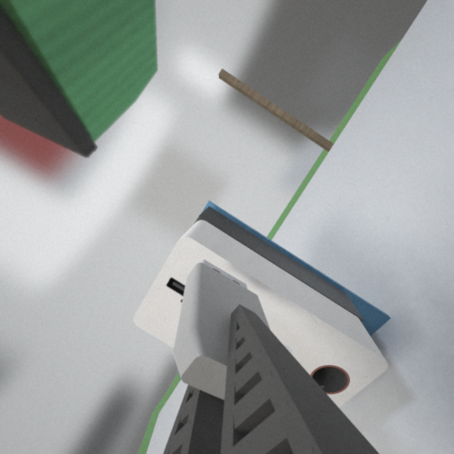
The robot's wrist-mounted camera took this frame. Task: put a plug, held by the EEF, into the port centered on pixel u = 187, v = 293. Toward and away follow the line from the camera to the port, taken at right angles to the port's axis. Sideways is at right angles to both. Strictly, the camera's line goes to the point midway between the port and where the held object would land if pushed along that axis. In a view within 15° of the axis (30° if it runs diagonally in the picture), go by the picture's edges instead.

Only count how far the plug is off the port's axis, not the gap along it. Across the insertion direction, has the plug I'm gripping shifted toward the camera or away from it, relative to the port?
It has shifted toward the camera.

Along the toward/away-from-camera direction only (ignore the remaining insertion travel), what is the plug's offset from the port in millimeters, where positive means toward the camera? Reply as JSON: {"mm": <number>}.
{"mm": 24}

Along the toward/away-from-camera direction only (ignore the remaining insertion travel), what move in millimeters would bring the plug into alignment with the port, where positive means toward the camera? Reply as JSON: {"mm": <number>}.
{"mm": -24}

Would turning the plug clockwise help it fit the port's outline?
No.

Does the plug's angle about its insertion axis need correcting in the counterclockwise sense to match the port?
Yes.

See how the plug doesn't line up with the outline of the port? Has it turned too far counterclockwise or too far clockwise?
clockwise

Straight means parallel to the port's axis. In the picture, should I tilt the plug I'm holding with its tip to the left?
No

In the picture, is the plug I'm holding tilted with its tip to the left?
Yes

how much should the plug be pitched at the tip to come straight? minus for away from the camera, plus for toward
+4.8°

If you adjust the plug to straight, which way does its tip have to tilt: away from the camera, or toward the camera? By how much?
Toward the camera, 4.8 degrees

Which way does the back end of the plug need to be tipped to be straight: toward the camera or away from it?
The back end needs to be tipped away from the camera.

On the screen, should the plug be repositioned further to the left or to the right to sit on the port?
It should be repositioned further to the left.
